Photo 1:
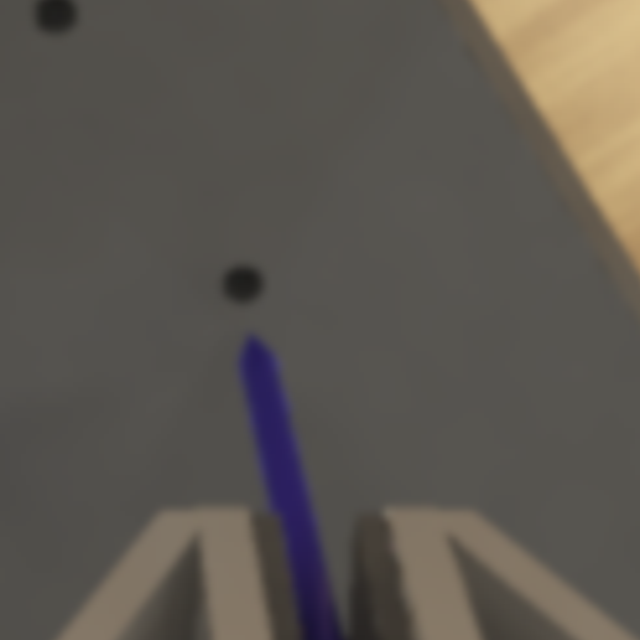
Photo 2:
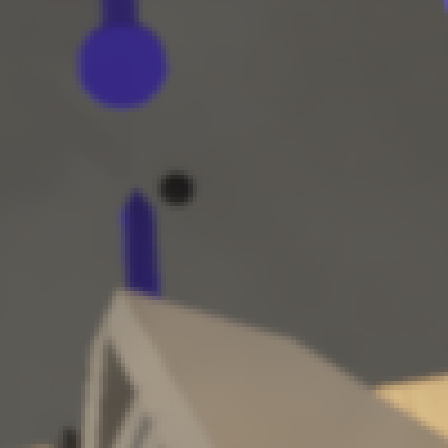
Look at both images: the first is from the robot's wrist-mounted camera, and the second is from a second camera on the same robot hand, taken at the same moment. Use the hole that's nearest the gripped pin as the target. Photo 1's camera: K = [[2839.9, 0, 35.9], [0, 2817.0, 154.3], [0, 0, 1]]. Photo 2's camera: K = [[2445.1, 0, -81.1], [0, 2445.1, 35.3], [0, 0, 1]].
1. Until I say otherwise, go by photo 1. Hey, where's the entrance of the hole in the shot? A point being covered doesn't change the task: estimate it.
(243, 284)
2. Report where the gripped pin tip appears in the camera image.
(250, 334)
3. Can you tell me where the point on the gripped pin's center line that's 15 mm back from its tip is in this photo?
(285, 485)
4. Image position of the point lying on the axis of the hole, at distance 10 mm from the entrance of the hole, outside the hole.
(256, 382)
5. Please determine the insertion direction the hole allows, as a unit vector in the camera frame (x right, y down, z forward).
[0.00, -0.45, 0.89]
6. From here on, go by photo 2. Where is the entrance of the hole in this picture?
(177, 189)
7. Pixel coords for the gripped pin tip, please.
(136, 189)
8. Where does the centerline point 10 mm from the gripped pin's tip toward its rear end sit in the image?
(142, 273)
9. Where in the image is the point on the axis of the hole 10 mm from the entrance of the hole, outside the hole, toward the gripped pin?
(184, 265)
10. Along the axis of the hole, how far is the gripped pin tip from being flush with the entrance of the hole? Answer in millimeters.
0.9 mm
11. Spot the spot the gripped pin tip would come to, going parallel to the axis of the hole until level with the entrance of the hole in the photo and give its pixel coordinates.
(136, 182)
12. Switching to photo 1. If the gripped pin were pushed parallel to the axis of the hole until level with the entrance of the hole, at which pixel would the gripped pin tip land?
(249, 325)
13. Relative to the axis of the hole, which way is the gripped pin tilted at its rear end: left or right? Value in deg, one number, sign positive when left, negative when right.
-3
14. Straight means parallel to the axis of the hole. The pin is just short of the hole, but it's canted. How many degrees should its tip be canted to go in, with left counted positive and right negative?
-3°
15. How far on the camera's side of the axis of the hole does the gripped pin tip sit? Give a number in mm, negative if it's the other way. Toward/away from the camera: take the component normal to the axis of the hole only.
-2.5
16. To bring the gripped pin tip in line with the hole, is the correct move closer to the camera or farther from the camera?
Closer
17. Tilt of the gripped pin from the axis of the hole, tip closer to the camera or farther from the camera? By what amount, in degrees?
1 degree farther
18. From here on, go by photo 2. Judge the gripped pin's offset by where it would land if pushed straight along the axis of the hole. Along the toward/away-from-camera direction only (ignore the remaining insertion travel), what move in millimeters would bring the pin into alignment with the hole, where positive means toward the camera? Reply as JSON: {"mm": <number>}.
{"mm": -0.7}
